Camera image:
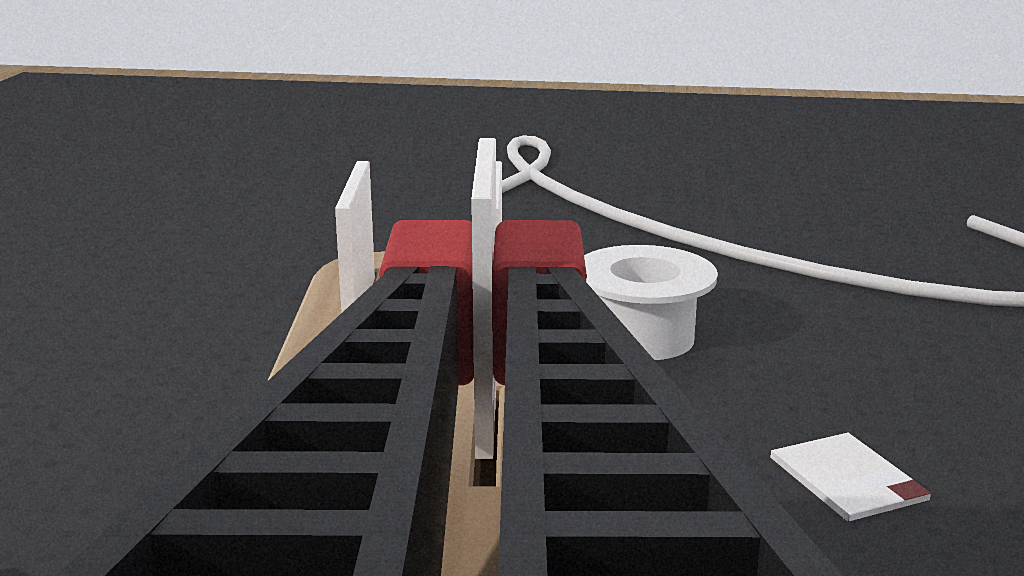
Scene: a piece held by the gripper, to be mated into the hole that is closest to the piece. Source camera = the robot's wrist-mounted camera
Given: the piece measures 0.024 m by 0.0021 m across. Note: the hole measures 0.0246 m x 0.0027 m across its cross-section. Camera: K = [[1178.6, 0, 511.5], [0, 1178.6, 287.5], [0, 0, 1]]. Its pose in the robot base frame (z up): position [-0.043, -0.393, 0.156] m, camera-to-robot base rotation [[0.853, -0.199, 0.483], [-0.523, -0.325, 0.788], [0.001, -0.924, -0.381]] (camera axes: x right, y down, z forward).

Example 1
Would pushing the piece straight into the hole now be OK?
Yes. It's lined up and straight, so slide it straight in.
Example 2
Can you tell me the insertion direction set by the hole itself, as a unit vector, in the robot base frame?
[0.00, 0.00, -1.00]
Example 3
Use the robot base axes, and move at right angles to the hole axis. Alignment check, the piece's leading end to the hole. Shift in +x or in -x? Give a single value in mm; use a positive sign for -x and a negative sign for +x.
+0.1
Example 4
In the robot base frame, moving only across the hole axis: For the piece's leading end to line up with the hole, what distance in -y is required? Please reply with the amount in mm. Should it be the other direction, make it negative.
+0.2
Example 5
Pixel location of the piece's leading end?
x=486, y=410
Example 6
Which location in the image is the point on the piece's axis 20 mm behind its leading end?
x=485, y=262
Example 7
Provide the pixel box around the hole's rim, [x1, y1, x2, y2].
[472, 387, 499, 484]
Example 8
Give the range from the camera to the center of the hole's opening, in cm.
15.0 cm
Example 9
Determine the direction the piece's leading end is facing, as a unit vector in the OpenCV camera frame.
[0.00, 0.92, 0.38]
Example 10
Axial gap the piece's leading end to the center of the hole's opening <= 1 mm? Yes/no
no
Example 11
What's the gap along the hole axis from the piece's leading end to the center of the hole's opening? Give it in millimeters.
3.0 mm
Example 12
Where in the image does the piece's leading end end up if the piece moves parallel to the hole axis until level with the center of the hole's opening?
x=487, y=431
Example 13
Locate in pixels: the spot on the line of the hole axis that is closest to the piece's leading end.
x=486, y=411
